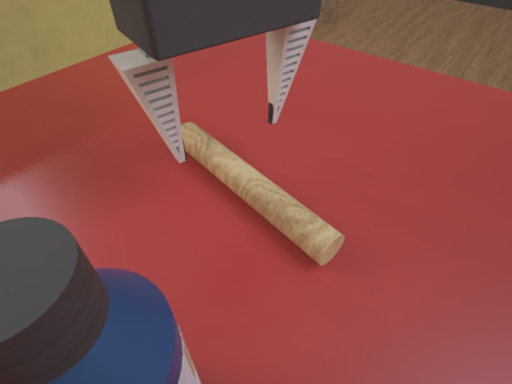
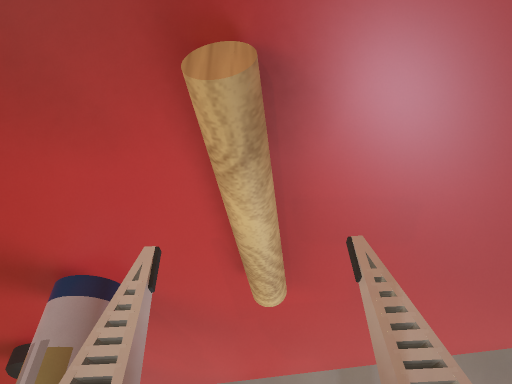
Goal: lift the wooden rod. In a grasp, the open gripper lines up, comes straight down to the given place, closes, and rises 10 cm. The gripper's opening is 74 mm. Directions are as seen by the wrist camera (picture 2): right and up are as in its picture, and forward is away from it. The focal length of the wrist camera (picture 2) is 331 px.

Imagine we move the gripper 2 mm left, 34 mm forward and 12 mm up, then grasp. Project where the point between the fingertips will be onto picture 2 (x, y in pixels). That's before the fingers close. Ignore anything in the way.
(250, 209)

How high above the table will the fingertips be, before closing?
9 mm

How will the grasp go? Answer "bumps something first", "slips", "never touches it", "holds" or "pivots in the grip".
holds

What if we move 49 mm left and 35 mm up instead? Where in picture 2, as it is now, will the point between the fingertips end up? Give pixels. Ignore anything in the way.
(128, 155)

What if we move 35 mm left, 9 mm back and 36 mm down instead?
(157, 344)

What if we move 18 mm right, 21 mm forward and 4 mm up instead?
(293, 228)
